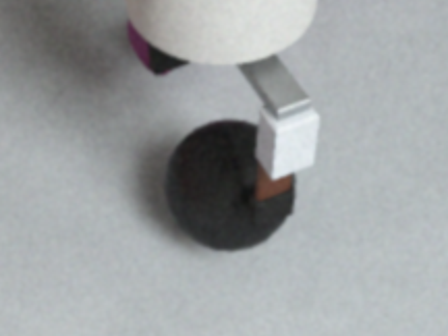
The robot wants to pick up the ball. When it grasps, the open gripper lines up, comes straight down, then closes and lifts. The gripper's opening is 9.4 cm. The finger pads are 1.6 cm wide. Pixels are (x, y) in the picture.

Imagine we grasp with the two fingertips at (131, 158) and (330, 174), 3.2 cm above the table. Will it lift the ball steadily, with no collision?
Yes.
